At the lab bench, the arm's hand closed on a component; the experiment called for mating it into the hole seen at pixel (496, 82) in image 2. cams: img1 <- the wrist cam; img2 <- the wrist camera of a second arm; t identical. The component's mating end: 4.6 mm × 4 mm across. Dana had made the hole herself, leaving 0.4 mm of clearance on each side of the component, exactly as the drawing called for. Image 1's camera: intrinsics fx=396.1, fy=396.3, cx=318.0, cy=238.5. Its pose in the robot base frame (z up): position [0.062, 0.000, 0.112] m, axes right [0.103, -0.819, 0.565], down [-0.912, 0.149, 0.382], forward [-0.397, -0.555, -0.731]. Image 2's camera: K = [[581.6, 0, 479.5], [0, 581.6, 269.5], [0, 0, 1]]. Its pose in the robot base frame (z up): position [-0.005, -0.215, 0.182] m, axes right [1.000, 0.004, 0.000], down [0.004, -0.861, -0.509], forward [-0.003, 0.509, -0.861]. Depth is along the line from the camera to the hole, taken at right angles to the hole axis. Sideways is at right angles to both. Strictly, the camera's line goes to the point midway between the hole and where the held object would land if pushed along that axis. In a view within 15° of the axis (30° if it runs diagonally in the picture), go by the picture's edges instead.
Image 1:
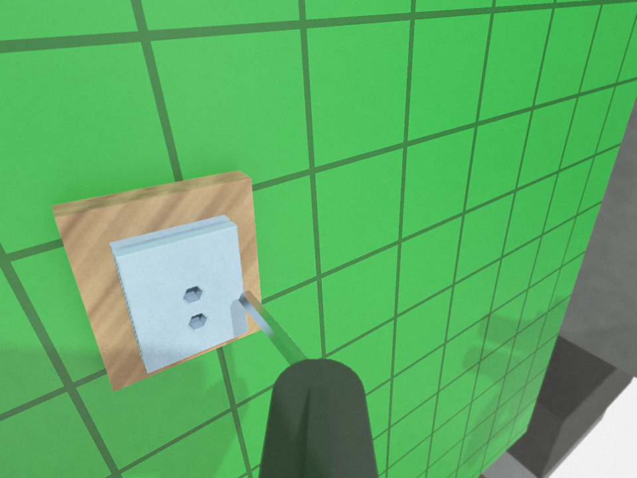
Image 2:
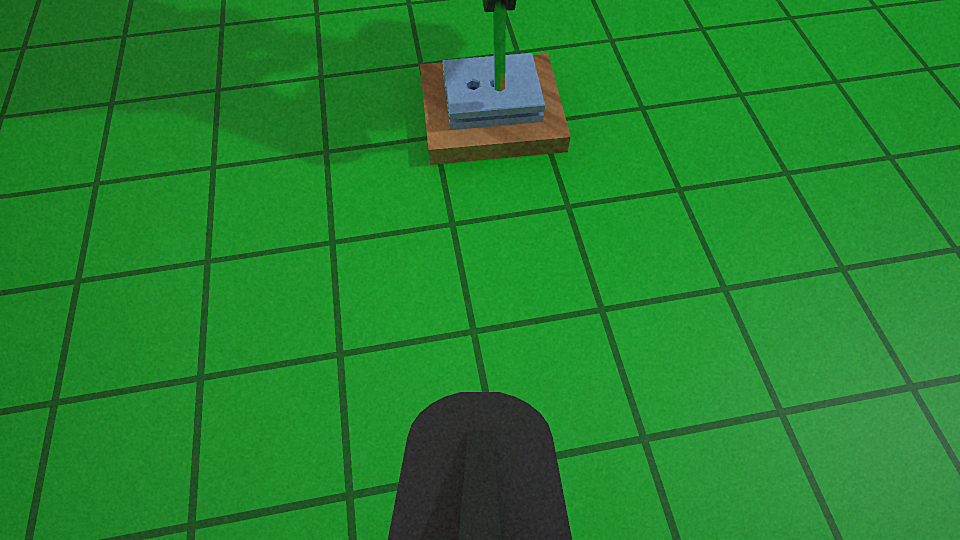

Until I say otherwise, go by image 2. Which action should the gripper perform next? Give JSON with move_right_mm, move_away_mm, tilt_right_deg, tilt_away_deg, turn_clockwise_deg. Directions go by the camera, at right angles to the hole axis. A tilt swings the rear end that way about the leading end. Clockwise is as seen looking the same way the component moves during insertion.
{"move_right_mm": -1.3, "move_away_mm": 11.9, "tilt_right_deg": 2, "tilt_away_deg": 0, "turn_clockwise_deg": 0}
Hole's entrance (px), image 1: (193, 295)
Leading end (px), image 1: (245, 296)
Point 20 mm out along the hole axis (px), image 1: (221, 336)
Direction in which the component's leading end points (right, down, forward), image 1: [-0.56, -0.41, 0.72]
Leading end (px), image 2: (499, 87)
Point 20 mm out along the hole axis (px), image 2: (497, 40)
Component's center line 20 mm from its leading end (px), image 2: (499, 43)
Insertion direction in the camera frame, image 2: [0.00, 0.51, 0.86]
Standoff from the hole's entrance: 8 mm
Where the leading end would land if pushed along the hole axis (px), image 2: (498, 103)
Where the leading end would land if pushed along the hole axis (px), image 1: (234, 283)
